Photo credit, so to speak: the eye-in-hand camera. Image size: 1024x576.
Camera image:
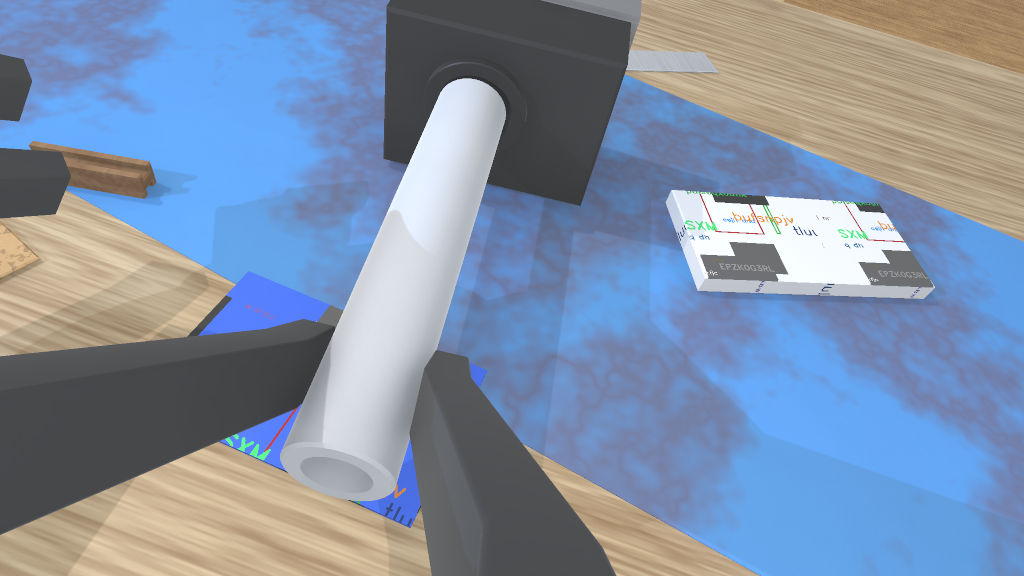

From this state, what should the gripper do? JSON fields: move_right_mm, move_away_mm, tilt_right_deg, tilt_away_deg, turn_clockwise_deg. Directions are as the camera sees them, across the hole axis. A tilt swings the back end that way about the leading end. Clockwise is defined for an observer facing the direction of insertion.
{"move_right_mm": 0.8, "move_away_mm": 1.0, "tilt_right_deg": 0, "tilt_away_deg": 0, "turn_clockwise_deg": 0}
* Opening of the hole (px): x=473, y=111
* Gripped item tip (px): x=471, y=110
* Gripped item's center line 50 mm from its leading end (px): x=438, y=200
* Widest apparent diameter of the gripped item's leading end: 71 px
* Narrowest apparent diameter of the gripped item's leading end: 59 px
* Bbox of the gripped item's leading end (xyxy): [437, 78, 505, 140]
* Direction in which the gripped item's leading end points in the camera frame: [0.16, -0.73, 0.67]
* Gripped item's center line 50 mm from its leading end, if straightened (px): x=438, y=201
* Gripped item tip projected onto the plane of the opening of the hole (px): x=472, y=108
